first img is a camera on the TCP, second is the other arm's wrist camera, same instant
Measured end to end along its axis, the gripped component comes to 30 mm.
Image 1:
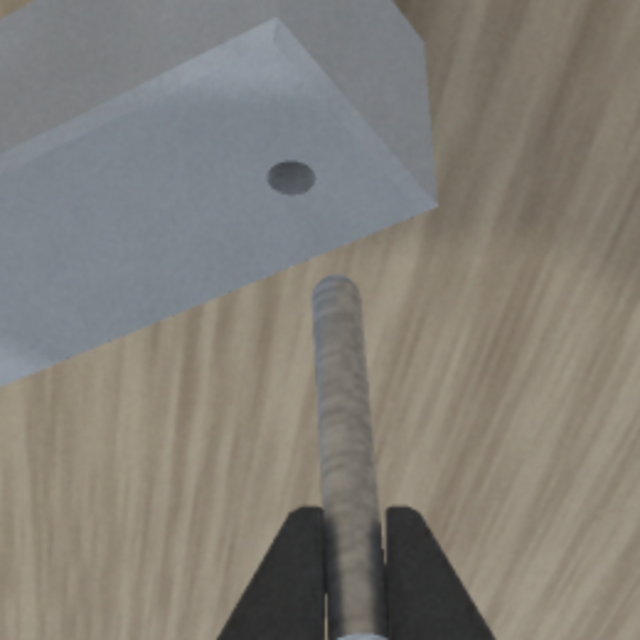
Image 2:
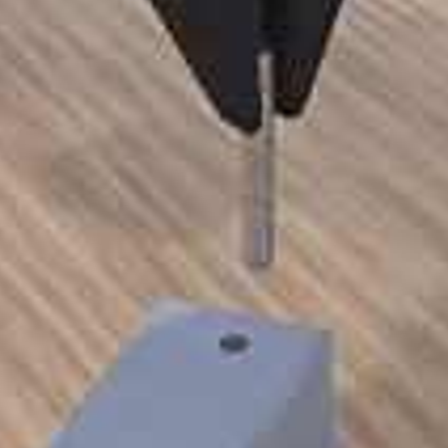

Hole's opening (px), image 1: (291, 178)
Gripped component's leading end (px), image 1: (334, 280)
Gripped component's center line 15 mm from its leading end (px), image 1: (345, 439)
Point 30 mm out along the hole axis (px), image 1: (279, 484)
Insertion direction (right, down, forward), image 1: [0.01, -0.63, 0.77]
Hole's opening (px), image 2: (233, 343)
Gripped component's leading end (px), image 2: (258, 271)
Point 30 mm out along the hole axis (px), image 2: (220, 142)
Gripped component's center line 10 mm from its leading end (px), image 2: (258, 202)
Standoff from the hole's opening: 10.6 mm
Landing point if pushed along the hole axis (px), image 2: (261, 337)
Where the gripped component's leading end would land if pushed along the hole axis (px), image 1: (335, 188)
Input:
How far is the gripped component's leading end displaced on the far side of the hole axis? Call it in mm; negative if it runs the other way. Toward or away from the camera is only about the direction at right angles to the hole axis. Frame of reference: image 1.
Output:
1.1
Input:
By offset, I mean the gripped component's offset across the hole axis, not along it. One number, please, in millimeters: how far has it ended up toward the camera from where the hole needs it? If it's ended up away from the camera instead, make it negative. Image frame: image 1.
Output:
-1.1 mm
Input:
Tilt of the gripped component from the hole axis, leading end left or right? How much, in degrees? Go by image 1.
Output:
3 deg left
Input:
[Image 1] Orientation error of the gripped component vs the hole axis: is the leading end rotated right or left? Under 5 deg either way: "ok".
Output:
ok
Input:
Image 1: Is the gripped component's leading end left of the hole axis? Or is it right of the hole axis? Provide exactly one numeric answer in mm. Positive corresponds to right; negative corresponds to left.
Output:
4.0
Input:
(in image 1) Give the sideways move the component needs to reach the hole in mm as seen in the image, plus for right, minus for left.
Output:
-4.0 mm
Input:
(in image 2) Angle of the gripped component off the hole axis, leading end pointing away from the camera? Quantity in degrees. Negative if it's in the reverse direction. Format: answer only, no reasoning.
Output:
-2
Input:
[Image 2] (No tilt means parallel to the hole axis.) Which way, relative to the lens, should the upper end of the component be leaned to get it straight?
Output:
Toward the lens
